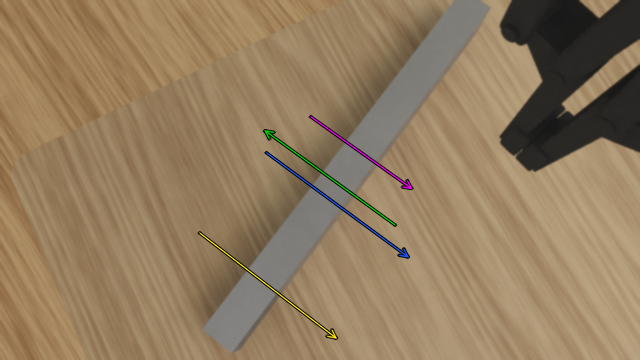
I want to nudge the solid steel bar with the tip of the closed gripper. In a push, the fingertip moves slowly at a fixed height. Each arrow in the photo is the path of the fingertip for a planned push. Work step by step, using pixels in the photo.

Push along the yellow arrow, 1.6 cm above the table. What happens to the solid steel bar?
Center of mass: (353, 165)
Path: (199, 232) to (335, 337)
Looking along the push, its line passes 8.3 cm right of the center of mass.
Pushing on the right turns it counterclockwise.
Answer: It slides, and turns counterclockwise by about 25° (seen from above).
